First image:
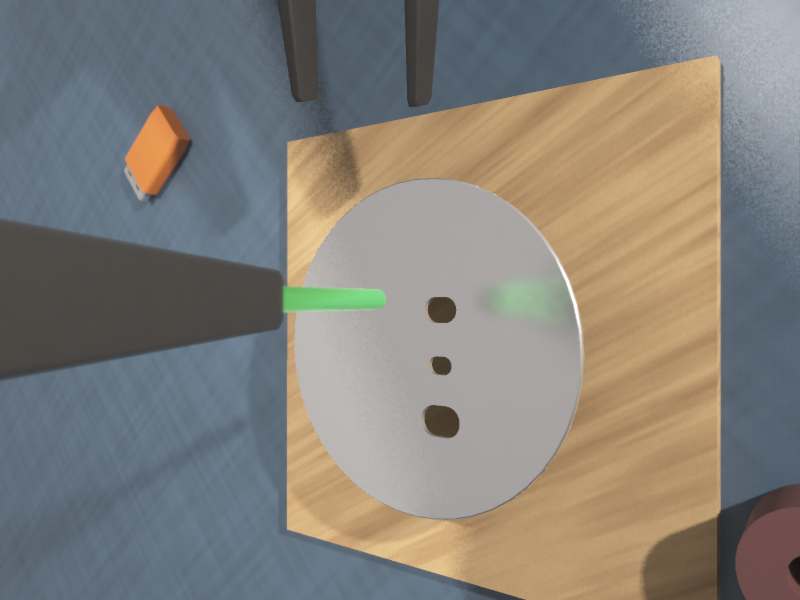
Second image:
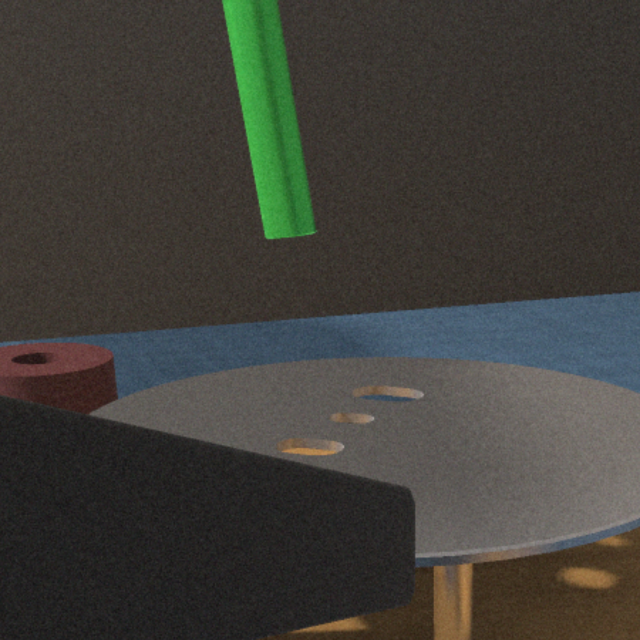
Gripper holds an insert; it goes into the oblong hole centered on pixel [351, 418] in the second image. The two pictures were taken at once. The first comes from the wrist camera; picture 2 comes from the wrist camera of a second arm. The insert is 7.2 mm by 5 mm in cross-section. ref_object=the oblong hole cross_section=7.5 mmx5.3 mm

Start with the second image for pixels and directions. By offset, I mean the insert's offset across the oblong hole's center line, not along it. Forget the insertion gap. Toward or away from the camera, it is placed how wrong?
Too much toward the camera

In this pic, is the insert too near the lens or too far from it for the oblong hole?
Too near

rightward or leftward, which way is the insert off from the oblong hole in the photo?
leftward

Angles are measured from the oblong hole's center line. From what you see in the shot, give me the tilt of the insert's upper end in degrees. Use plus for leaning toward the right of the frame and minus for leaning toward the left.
-7°

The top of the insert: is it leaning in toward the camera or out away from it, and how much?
Out away from the camera, 4 degrees

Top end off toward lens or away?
away

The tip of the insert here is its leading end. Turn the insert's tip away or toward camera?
away
